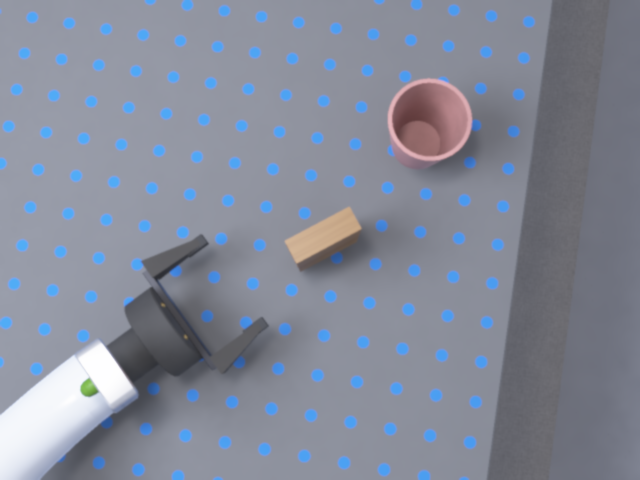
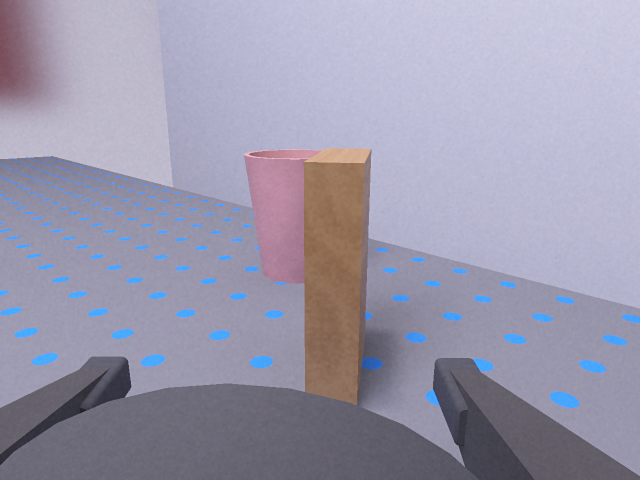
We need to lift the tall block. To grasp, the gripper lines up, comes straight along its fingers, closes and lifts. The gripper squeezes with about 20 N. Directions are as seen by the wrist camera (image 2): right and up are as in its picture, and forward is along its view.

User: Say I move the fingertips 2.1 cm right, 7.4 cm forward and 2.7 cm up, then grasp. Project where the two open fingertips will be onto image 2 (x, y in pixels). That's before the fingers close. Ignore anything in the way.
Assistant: [251, 259] and [439, 260]

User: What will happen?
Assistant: It's held firmly, and lifts cleanly.
